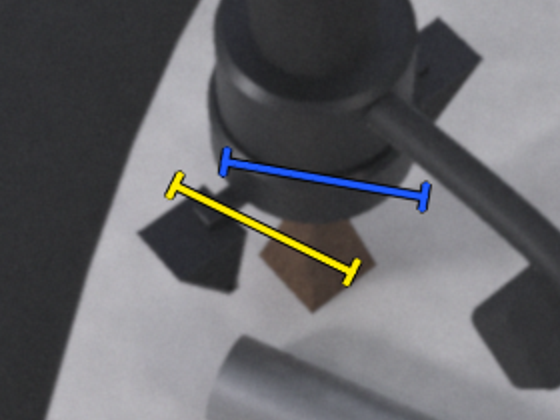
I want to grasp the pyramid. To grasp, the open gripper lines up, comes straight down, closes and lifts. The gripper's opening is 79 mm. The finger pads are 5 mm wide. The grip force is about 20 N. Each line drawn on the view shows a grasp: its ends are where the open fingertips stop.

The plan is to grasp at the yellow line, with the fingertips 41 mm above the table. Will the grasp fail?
Yes.
